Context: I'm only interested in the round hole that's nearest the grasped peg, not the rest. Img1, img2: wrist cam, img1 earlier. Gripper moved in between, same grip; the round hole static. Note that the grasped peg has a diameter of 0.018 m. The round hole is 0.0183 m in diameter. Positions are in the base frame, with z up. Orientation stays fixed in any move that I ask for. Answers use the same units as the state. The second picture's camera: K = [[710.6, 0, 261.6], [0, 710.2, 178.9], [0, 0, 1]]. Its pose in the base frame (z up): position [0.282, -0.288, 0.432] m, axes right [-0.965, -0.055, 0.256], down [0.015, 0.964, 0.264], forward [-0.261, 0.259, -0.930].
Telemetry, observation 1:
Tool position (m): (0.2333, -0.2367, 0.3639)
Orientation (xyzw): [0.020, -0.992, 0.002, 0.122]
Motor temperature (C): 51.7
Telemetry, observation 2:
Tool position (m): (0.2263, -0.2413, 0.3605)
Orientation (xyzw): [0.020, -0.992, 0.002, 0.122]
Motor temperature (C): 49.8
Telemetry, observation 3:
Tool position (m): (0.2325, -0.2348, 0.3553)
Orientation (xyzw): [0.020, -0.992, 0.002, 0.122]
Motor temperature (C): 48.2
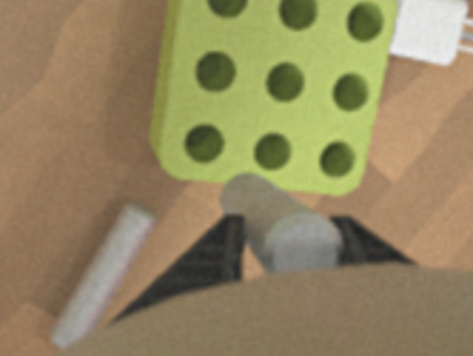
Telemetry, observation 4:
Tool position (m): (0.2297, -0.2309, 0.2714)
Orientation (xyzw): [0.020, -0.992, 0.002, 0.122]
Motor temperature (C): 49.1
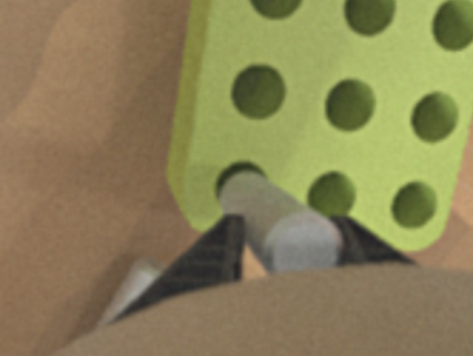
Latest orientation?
[0.020, -0.992, 0.002, 0.122]
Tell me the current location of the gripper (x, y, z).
(0.2297, -0.2309, 0.2714)
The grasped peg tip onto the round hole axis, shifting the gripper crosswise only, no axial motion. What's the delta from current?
(0.0002, -0.0021, 0.0000)
